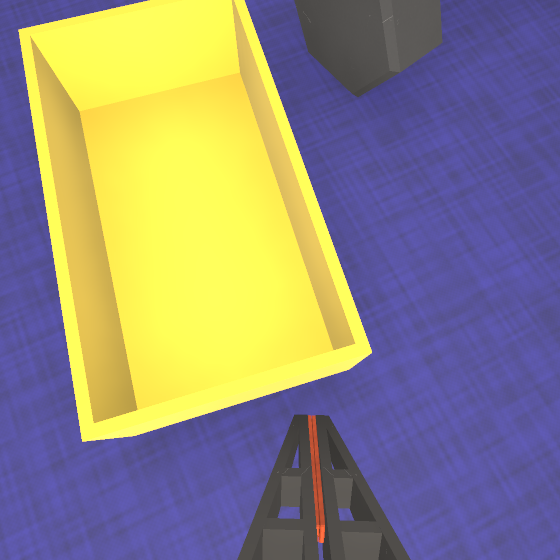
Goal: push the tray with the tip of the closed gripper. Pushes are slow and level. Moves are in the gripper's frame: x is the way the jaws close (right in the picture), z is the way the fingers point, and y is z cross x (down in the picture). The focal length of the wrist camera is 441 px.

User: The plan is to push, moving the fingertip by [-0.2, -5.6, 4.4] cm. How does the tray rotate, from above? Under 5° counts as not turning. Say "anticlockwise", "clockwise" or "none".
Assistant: anticlockwise
